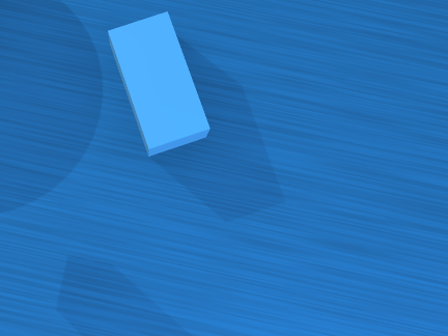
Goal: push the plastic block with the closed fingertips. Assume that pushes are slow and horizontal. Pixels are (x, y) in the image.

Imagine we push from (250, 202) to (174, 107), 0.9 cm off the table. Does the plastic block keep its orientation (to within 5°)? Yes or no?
Yes
